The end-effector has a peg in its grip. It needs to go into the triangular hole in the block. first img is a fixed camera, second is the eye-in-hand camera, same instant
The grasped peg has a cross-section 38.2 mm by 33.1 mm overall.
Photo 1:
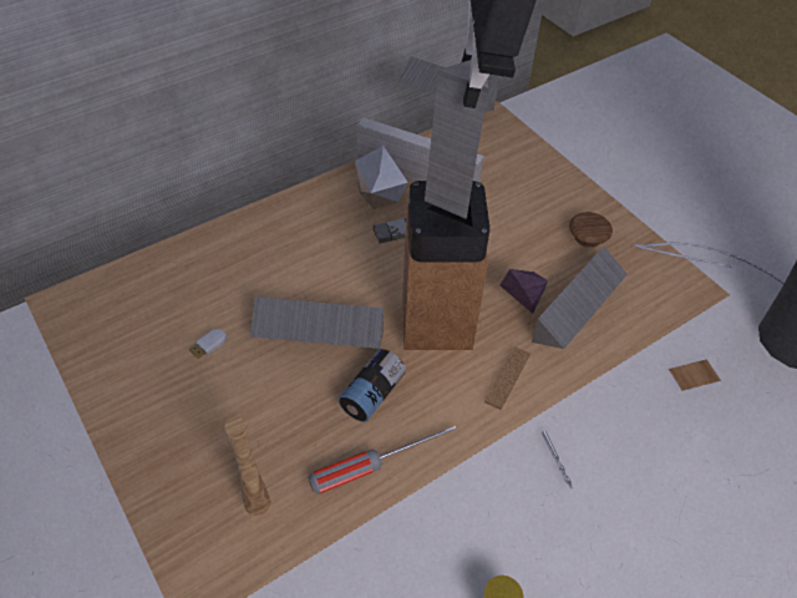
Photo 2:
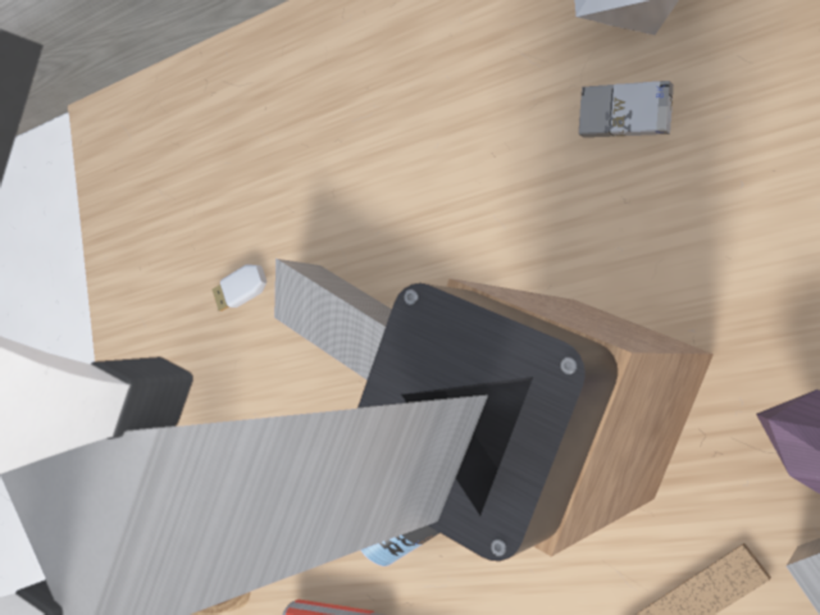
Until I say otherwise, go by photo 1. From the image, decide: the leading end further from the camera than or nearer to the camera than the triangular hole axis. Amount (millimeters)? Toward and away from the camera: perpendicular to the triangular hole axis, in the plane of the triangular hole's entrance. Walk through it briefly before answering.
Photo 1: leading end at (451, 201), triangular hole at (455, 208)
Photo 2: leading end at (429, 441), triangular hole at (469, 429)
Let g be the gap along the axis, d the offset away from photo 1's camera, and s the offset to the right in photo 1
s ≈ -4.1 mm
In photo 1 it looks 5.0 mm out along the axis: 0.72 g + 0.69 d = 5.0
In photo 2 it looks 11.7 mm out along the axis: 0.44 g - 0.59 d - 0.67 s = 11.7
Solving: g = 12.5 mm, d = -5.8 mm
Final answer: 5.8 mm nearer
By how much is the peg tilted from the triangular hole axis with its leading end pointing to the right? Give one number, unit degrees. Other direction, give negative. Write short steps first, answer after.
Leading end at (451, 201)
50 mm back along its center line: (458, 153)
If it were straight, that would be at (456, 154)
The difference has a component of 1.6 px to the right
At about 1.31 px/mm, that's 1.6 / 1.31 = 1.2 mm
Its back end leans asin(1.2 / 50) = 1° that way, so its leading end points to the left
Final answer: -1
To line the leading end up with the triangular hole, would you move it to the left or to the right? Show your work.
Leading end at (451, 201), triangular hole at (455, 208)
Gap along the axis ≈ 12.4 mm
Pushed straight in, it lands at (450, 212)
Its miss has a component of 5.0 px to the left
Scale that way ≈ 1.21 px/mm
Offset = 5.0 / 1.21 = 4.1 mm
Final answer: Right
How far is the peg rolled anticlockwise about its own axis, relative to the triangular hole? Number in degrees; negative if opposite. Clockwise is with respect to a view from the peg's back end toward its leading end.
-1
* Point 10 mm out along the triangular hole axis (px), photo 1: (456, 199)
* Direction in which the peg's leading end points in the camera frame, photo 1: [-0.05, 0.64, 0.77]
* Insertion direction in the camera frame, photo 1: [-0.03, 0.63, 0.78]
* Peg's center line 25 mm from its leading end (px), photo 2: (384, 449)
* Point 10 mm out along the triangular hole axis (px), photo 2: (453, 431)
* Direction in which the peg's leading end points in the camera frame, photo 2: [0.47, 0.05, 0.88]
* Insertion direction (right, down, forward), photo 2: [0.49, 0.05, 0.87]
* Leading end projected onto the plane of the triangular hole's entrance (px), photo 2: (449, 437)
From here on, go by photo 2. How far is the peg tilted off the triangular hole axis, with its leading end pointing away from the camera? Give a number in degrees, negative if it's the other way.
2
